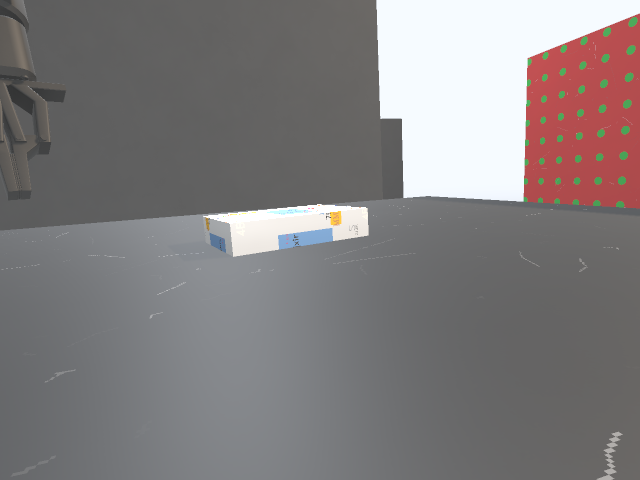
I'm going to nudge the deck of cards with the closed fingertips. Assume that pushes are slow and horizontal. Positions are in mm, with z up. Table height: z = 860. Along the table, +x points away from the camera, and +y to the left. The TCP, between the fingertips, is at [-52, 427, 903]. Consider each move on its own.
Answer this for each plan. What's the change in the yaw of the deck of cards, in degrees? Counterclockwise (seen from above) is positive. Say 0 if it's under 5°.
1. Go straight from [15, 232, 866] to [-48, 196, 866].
-39
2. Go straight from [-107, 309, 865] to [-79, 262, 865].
0
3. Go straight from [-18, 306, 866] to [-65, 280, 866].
19
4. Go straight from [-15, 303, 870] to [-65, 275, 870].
20
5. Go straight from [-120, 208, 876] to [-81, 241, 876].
-22
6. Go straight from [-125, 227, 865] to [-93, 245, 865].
-21
